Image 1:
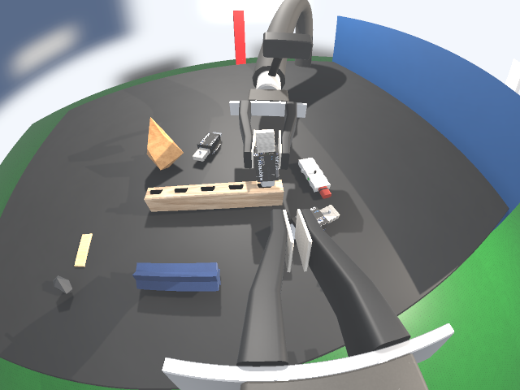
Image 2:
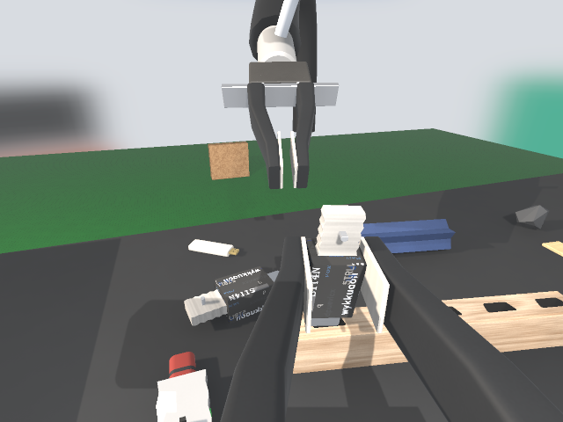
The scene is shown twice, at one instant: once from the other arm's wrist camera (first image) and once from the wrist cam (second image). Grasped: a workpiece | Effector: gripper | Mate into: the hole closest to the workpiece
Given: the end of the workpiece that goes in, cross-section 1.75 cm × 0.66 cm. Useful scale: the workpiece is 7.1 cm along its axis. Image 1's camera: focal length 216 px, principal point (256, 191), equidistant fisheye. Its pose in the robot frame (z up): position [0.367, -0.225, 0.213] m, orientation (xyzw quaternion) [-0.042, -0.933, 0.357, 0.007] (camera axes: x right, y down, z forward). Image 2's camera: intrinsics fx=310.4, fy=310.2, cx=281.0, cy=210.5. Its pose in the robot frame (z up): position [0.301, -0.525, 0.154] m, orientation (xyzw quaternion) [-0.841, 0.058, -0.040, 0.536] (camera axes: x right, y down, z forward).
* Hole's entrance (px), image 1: (264, 185)
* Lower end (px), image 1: (268, 184)
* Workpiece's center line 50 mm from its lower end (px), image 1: (265, 148)
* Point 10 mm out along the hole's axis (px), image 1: (265, 179)
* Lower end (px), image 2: (321, 321)
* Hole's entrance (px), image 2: (328, 321)
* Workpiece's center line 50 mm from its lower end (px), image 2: (336, 247)
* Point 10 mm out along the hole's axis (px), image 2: (329, 307)
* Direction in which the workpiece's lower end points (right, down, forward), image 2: [-0.07, 0.87, 0.49]
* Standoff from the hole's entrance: 0.9 mm
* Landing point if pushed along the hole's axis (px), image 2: (321, 322)
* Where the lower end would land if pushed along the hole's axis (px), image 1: (268, 185)

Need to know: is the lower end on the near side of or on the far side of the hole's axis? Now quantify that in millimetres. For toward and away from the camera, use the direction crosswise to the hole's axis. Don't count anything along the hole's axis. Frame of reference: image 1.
Far side, 0.6 mm

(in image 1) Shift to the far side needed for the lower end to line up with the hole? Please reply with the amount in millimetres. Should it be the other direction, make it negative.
-0.6

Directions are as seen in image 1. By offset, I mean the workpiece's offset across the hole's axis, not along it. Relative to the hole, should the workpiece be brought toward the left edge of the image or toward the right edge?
It should be brought toward the left edge.

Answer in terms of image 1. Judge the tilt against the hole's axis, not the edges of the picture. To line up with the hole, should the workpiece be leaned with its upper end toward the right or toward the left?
Its upper end should be leaned toward the right.

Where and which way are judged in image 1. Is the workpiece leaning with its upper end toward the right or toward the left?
Its upper end is leaning toward the left.

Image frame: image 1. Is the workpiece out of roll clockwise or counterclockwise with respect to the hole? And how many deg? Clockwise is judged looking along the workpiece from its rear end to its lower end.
Clockwise, 2°

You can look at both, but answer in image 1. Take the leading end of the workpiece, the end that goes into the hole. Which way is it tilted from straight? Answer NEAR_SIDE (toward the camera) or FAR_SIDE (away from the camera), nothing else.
NEAR_SIDE

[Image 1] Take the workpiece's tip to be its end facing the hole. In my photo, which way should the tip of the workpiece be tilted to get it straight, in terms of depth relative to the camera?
Away from the camera
